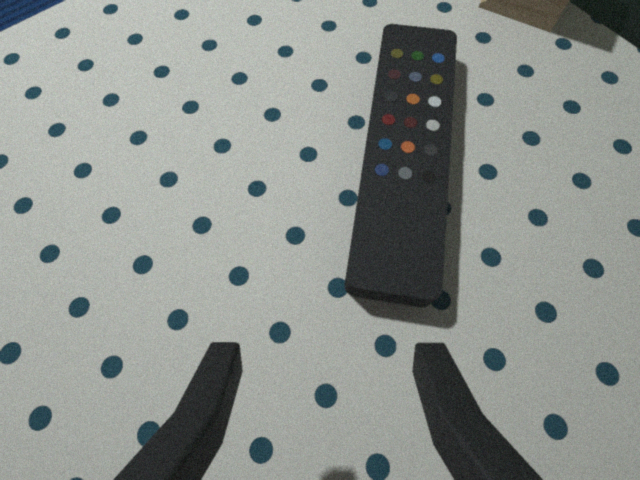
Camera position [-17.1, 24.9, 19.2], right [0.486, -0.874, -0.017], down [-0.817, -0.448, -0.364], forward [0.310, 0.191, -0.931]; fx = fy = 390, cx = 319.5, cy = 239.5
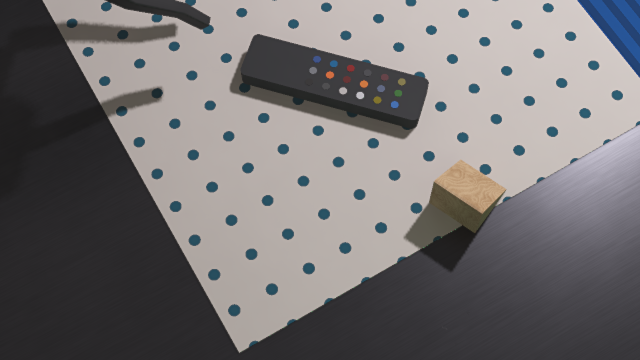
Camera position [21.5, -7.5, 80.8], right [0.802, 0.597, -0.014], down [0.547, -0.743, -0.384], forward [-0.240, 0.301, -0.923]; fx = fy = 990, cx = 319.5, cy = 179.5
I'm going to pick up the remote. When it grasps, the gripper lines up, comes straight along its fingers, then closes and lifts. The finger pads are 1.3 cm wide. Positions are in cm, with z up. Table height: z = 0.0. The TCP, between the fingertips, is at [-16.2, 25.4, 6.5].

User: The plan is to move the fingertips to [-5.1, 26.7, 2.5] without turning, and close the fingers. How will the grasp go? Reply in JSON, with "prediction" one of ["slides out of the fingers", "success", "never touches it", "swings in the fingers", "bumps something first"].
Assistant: {"prediction": "never touches it"}

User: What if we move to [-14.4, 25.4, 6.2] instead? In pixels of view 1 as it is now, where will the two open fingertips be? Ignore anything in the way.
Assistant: [273, 308] and [434, 308]

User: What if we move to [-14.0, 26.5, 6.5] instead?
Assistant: [252, 282] and [413, 281]

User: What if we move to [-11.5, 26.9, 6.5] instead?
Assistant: [278, 218] and [429, 217]

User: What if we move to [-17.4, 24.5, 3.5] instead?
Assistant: [261, 405] and [407, 405]
